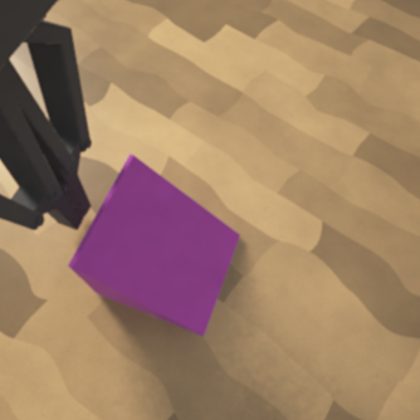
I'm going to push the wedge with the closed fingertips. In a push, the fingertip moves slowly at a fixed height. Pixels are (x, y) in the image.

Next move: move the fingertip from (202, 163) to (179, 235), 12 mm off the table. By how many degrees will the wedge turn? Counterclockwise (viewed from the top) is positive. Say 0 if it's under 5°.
-8
